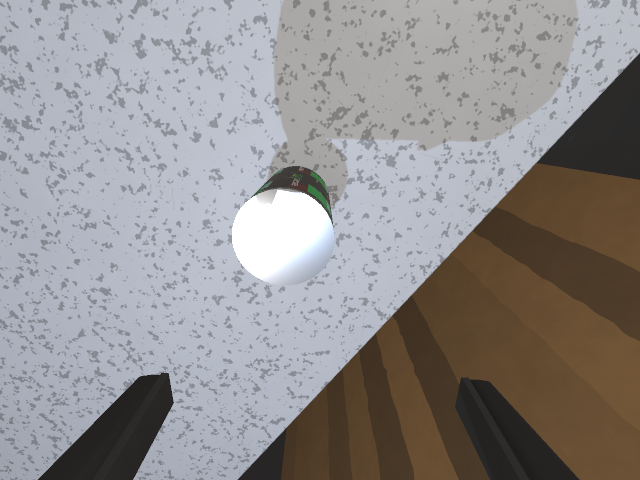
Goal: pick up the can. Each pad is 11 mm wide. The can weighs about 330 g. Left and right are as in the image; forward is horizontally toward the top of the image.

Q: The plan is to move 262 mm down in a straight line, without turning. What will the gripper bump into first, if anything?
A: The can
